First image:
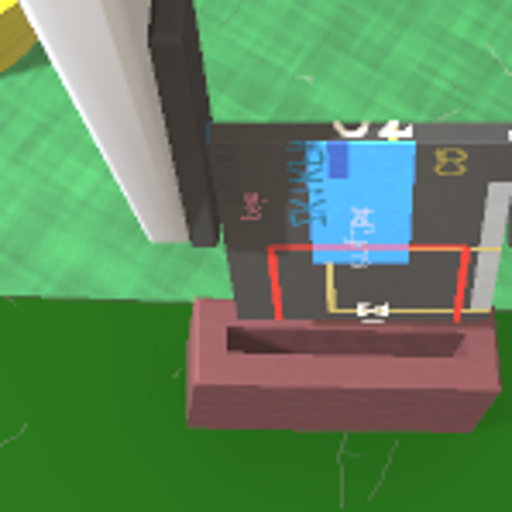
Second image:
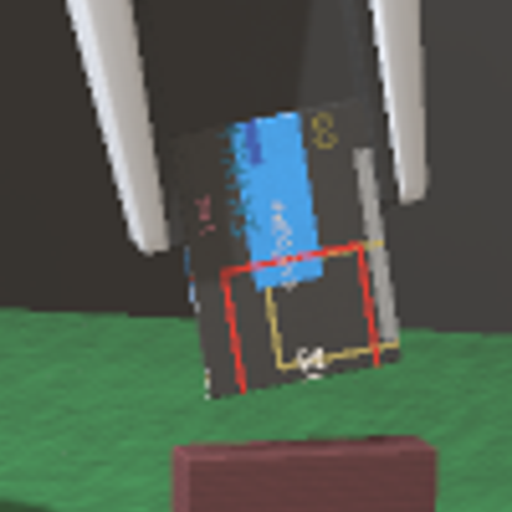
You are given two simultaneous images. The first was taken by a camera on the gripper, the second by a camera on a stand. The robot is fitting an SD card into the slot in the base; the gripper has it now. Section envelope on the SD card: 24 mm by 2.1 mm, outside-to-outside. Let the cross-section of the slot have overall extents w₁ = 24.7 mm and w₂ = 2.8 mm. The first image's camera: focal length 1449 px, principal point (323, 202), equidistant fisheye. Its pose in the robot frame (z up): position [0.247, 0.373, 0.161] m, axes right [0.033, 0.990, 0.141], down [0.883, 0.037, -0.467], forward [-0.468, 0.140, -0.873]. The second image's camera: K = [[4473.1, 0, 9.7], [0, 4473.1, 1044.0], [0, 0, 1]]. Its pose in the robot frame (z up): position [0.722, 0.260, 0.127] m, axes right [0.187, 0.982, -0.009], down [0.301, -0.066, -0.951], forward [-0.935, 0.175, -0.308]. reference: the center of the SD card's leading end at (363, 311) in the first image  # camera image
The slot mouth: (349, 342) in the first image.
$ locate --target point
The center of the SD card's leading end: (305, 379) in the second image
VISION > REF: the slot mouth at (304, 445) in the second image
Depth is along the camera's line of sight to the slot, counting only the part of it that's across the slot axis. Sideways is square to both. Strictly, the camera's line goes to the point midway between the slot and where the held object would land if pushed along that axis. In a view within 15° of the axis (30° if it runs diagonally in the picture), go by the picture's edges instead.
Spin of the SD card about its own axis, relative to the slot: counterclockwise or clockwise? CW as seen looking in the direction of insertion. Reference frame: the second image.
clockwise
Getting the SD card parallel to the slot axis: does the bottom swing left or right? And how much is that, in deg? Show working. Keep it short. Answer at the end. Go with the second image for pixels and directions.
Bottom at (305, 379)
30 mm back along its center line: (266, 134)
If it were straight, that would be at (308, 130)
The difference has a component of 41.5 px left
At about 8.32 px/mm, that's 41.5 / 8.32 = 5.0 mm
Its top leans asin(5.0 / 30) = 10° that way, so its bottom points right
Final answer: 10 deg left
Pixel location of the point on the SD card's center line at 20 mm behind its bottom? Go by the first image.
(363, 208)
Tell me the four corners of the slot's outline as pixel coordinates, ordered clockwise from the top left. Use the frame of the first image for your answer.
(227, 326), (467, 332), (469, 357), (227, 352)
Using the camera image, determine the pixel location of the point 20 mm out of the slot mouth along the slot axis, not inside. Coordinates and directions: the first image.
(384, 256)
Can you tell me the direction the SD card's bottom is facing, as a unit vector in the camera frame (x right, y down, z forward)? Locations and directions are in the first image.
[0.02, 0.50, 0.87]
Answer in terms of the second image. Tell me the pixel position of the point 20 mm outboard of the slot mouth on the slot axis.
(306, 282)
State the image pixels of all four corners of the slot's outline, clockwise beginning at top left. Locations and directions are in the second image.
(203, 447), (398, 439), (404, 443), (209, 451)
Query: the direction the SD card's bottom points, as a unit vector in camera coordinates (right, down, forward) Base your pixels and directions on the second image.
[0.18, 0.94, 0.30]
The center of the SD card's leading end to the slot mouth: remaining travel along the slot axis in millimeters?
8.2 mm
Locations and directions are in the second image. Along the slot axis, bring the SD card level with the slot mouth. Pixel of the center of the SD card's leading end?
(304, 445)
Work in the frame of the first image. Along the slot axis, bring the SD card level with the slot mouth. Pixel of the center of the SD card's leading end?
(349, 343)
